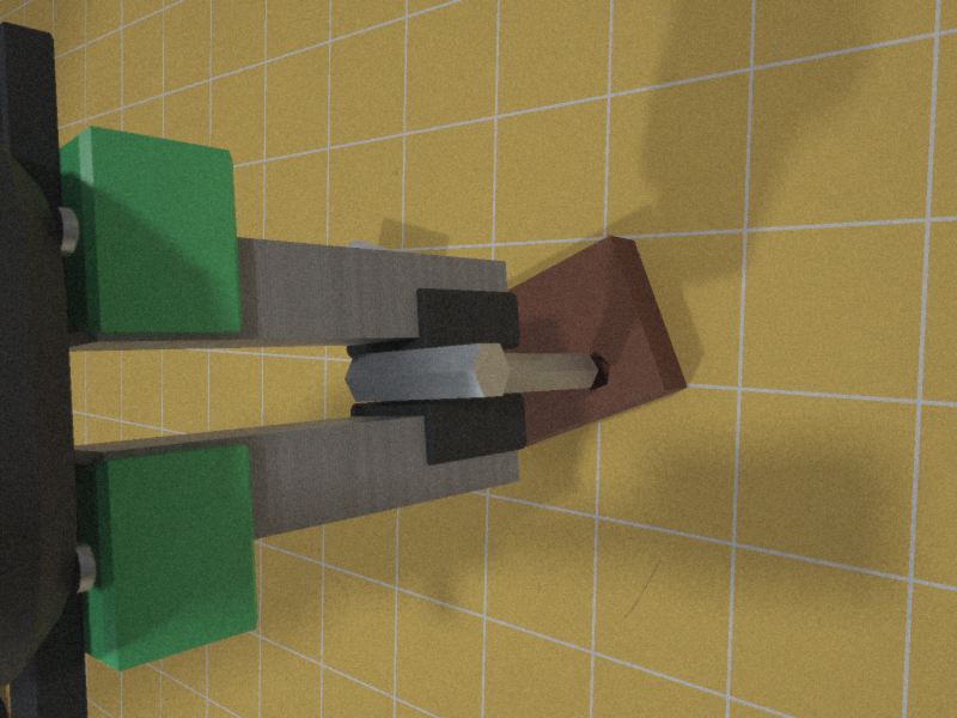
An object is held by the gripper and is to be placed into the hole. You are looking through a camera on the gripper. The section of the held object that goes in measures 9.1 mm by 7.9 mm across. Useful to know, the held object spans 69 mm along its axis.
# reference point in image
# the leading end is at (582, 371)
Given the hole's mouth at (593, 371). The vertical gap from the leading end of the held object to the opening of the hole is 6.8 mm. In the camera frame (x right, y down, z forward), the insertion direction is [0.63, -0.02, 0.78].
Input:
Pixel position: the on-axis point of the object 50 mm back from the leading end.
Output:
(441, 375)
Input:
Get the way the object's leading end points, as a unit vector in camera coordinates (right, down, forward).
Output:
[0.62, 0.00, 0.78]
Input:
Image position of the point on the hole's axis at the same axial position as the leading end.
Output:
(579, 372)
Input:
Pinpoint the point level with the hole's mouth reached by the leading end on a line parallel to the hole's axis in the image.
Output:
(597, 370)
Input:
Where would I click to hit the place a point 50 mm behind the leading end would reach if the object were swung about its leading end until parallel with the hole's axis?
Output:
(439, 381)
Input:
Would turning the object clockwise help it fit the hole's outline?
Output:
No.
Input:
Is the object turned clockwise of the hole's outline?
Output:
Yes.
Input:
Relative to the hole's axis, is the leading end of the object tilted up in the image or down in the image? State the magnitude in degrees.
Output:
Down, 1 degree
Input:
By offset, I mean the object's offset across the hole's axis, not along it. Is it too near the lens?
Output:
Yes
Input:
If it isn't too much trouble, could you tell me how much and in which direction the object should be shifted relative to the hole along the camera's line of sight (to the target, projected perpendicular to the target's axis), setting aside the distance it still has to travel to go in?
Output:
0.9 mm away from the camera
